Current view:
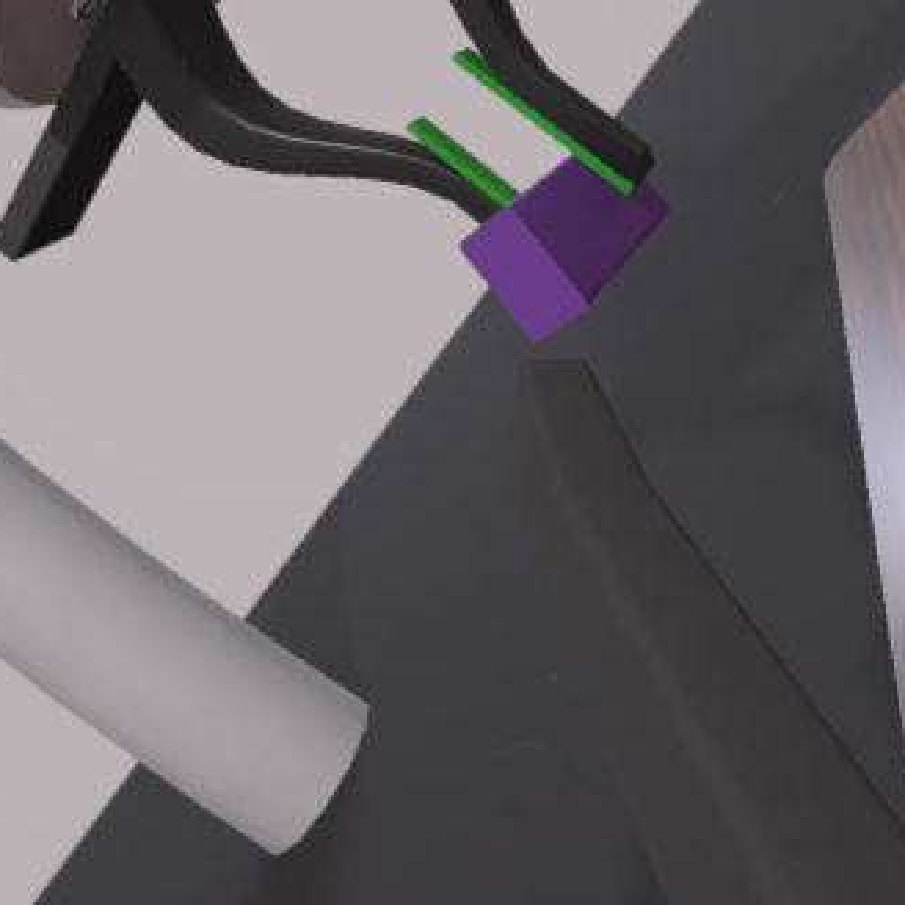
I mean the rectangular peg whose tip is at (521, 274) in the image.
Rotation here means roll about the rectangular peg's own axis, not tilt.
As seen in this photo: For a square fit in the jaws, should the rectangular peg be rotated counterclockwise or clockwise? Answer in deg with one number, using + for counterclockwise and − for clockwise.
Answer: 13.9
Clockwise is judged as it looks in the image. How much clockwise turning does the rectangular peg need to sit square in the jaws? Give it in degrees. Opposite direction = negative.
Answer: -13.9
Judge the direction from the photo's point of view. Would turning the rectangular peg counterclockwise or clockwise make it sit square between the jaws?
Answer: Counterclockwise
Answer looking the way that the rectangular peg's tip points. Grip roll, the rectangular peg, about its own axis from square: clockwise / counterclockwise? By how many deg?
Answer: Counterclockwise, 13.9 degrees
